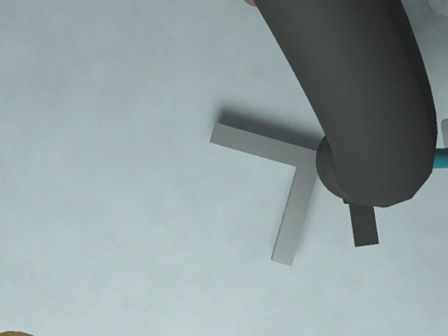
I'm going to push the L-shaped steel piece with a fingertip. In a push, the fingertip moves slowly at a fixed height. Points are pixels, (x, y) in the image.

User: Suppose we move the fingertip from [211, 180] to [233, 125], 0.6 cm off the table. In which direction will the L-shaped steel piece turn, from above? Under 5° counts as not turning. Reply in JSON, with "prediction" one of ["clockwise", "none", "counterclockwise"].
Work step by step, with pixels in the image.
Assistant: In the image, it goes mostly up.
The center of mass is at [278, 179].
The push's line passes left of the center of mass.
Pushing up, left of the center of mass, turns it clockwise.
Answer: {"prediction": "clockwise"}
